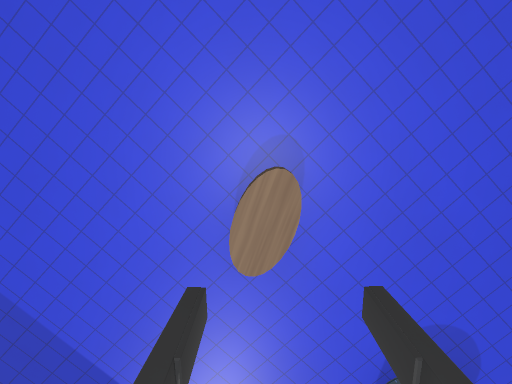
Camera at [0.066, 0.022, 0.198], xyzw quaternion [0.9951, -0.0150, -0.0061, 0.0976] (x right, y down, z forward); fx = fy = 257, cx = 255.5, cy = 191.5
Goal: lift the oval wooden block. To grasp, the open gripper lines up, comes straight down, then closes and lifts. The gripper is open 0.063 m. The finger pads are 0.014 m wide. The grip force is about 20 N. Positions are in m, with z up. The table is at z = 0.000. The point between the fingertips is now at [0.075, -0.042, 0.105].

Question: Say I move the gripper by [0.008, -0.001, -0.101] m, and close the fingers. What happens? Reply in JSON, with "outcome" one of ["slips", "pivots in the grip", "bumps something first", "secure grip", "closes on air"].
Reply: {"outcome": "bumps something first"}

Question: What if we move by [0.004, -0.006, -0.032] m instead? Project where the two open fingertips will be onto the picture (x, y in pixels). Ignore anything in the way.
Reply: [226, 274] and [344, 273]

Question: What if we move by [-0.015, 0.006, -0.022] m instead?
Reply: [184, 263] and [314, 262]
